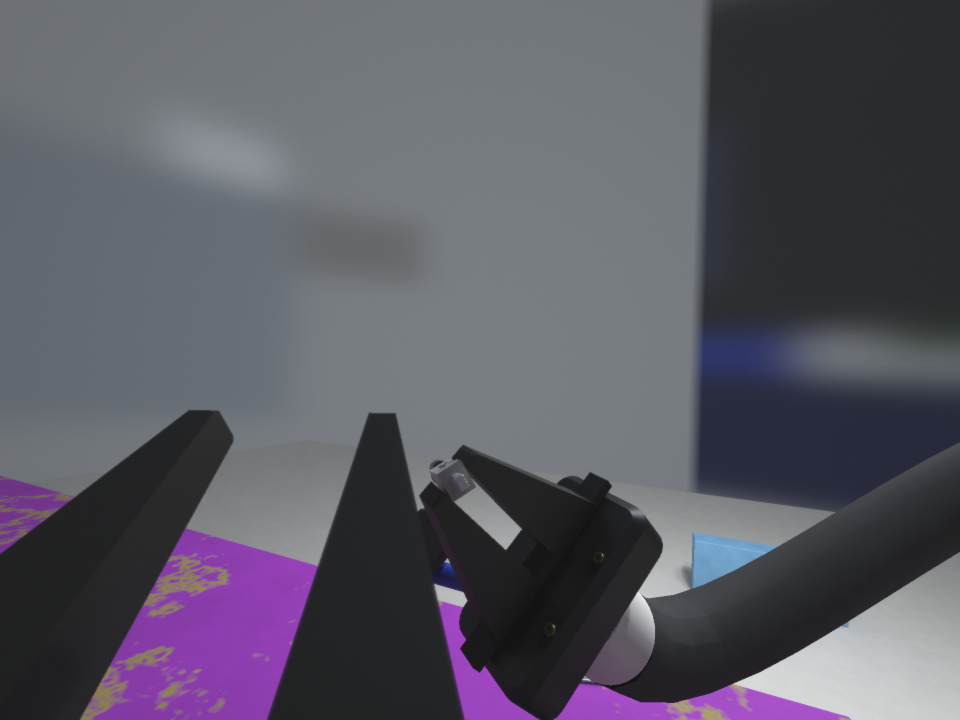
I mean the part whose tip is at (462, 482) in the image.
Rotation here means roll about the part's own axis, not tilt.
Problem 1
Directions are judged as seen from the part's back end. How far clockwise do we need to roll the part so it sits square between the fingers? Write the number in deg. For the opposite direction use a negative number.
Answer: 17

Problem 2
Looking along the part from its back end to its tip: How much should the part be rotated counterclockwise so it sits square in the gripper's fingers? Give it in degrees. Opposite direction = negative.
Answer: -17
